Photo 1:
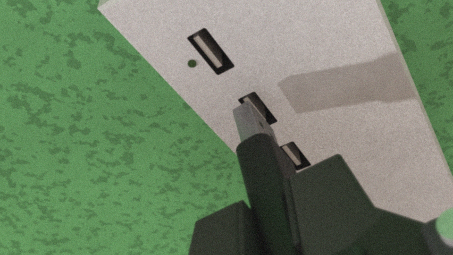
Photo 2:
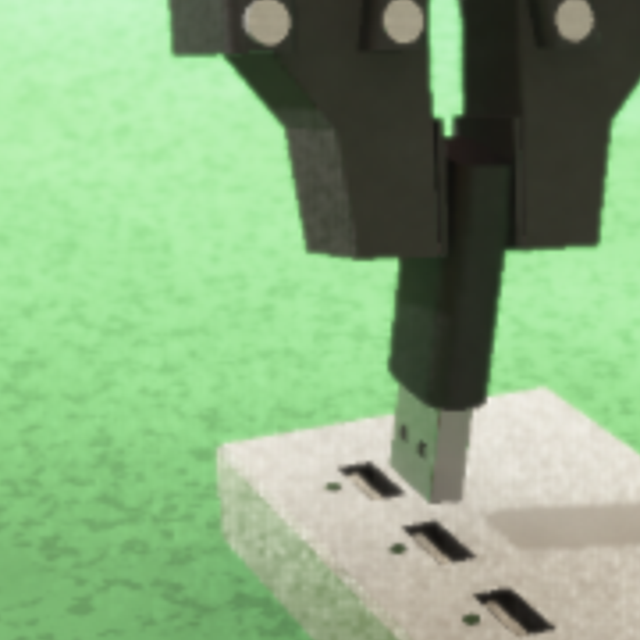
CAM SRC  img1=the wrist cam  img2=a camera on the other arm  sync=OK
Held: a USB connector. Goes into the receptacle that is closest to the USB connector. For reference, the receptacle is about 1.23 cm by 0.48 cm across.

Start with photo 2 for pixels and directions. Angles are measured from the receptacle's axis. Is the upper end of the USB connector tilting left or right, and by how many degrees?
Right, 8 degrees
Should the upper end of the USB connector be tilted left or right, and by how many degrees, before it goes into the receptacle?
Left, 8 degrees
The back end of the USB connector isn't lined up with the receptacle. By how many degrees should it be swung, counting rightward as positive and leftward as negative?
-8°
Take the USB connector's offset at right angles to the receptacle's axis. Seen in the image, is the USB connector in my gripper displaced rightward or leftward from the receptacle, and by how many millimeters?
Leftward, 1 mm
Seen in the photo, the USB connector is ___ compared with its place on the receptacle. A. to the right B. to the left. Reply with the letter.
B
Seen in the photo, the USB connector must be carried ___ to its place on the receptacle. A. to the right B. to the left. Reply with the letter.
A
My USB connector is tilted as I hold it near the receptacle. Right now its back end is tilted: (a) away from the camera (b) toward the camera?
a
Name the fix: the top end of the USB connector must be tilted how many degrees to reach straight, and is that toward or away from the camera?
2 degrees toward the camera
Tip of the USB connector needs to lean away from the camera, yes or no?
Yes
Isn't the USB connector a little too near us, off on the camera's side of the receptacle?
No
